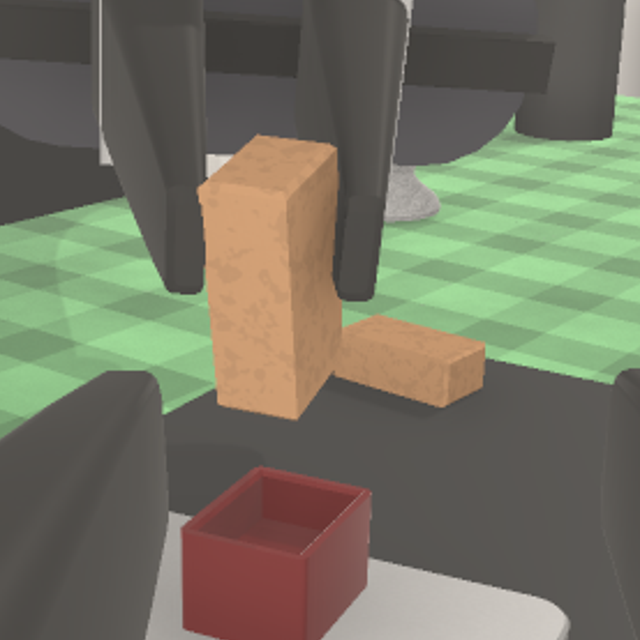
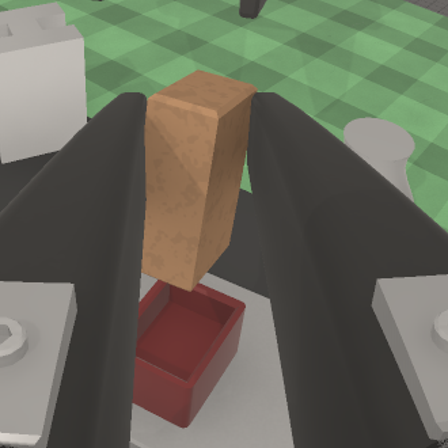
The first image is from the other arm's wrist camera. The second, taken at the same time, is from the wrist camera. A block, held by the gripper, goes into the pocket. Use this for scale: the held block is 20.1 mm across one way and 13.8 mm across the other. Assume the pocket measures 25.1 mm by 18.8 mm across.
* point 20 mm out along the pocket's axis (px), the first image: (280, 401)
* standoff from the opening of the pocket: 23.0 mm
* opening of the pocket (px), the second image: (177, 325)
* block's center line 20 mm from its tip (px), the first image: (275, 276)
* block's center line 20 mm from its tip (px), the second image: (193, 178)
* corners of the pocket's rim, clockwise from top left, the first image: (195, 528), (262, 472), (358, 492), (297, 552)

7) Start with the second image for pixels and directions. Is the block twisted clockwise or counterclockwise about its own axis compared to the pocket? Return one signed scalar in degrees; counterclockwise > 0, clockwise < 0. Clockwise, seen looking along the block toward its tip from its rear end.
2.5
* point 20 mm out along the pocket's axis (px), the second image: (181, 269)
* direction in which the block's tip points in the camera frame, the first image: [0.02, 0.81, 0.58]
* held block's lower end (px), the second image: (181, 259)
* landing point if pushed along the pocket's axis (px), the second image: (177, 325)

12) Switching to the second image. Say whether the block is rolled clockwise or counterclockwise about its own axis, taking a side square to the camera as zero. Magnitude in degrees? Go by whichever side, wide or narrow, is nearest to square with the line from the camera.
21.2° clockwise
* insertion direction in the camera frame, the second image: [-0.04, 0.82, 0.58]
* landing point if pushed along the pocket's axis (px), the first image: (280, 509)
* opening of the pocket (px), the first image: (279, 509)

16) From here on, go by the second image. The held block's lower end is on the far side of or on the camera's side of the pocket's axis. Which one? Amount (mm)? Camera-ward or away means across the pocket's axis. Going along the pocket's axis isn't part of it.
0.0 mm
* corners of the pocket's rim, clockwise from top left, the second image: (170, 277), (236, 306), (186, 379), (115, 344)

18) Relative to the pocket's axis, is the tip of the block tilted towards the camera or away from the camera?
towards
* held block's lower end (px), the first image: (282, 385)

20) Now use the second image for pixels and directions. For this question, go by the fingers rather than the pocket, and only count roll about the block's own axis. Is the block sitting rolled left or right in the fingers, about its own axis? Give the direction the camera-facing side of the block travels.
left

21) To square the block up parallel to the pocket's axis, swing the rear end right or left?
left

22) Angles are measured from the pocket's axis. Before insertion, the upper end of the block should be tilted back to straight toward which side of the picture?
Left

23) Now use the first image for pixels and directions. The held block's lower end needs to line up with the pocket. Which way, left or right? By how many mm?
0.2 mm left
